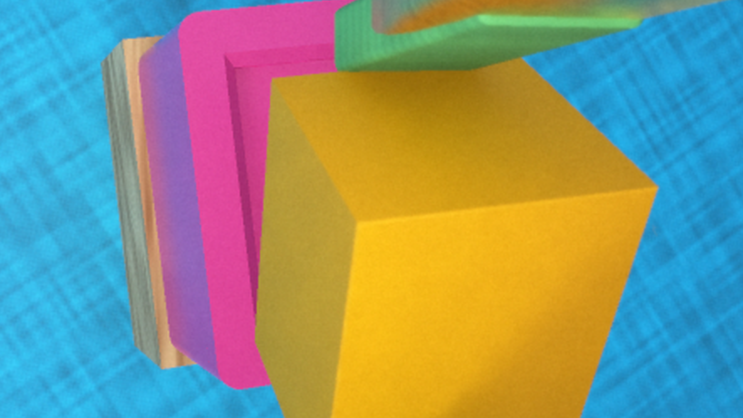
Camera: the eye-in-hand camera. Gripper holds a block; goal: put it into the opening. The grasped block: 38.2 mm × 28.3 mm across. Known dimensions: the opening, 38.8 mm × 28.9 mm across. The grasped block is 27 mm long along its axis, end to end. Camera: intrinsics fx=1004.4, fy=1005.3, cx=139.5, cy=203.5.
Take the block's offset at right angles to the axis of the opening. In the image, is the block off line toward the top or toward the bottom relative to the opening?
Toward the bottom
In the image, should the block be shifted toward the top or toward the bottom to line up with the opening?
Toward the top
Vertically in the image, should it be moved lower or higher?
Higher
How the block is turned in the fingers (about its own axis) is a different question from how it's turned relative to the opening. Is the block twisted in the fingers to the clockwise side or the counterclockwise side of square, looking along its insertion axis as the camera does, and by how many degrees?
the counterclockwise side, 7 degrees
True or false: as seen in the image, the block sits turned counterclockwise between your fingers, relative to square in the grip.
True
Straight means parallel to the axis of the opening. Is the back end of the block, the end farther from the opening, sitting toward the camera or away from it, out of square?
Away from it
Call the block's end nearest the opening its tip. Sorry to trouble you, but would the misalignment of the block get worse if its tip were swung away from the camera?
No
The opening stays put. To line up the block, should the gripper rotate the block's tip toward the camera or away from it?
Rotate the tip 2° away from the camera.
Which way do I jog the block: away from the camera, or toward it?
away
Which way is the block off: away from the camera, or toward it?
toward
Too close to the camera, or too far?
Too close.
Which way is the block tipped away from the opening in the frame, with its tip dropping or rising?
rising
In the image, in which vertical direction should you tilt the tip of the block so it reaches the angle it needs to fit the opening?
Down
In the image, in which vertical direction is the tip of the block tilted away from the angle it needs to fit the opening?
Up
